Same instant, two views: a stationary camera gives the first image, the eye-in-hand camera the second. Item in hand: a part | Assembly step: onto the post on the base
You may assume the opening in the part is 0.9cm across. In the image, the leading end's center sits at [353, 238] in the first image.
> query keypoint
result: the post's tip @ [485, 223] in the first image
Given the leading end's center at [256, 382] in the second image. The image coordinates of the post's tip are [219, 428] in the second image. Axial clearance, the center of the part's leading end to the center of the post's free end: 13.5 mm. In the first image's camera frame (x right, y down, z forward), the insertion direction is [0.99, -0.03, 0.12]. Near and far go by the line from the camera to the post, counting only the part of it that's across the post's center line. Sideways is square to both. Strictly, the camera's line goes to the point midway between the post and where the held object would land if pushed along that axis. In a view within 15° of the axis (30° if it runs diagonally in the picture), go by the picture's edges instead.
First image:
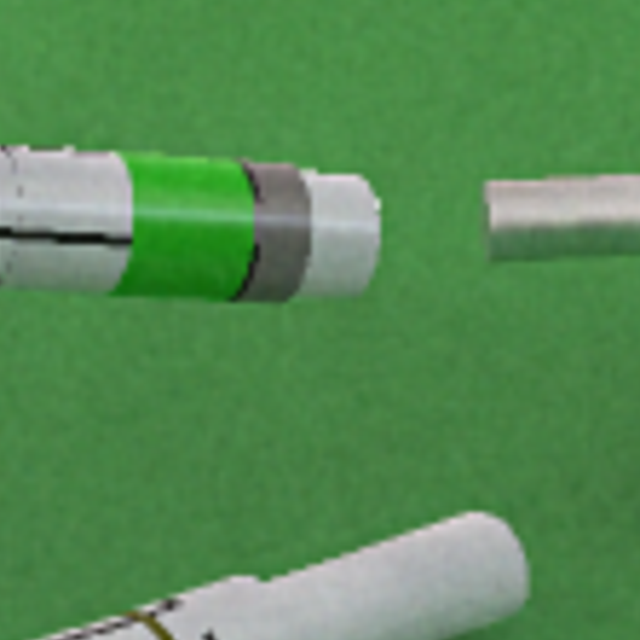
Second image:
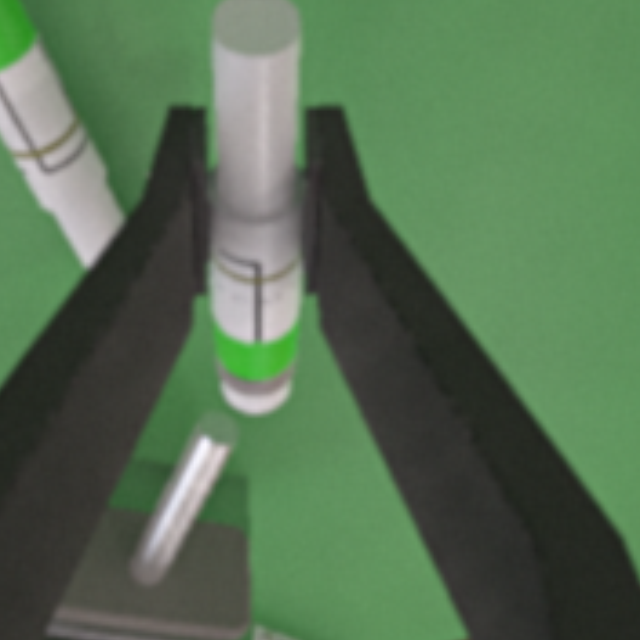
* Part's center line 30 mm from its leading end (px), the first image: [88, 222]
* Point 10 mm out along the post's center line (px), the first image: [389, 228]
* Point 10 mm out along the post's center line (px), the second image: [234, 398]
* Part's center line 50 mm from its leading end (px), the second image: [256, 228]
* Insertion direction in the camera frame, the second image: [-0.31, 0.73, 0.60]
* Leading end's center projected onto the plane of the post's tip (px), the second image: [234, 423]
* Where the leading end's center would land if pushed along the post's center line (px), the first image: [481, 231]
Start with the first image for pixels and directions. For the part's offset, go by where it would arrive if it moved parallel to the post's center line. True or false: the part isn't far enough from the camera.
False
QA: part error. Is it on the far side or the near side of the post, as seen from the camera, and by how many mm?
Far side, 3.7 mm
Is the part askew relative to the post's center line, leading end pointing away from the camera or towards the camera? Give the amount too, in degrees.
Away, 21°
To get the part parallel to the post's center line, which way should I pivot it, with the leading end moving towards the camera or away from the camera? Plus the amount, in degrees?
Towards, 21°
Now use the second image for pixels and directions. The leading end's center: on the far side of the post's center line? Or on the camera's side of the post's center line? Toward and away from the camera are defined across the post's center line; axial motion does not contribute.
Far side
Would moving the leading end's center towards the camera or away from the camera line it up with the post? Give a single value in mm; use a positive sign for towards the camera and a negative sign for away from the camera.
3.0
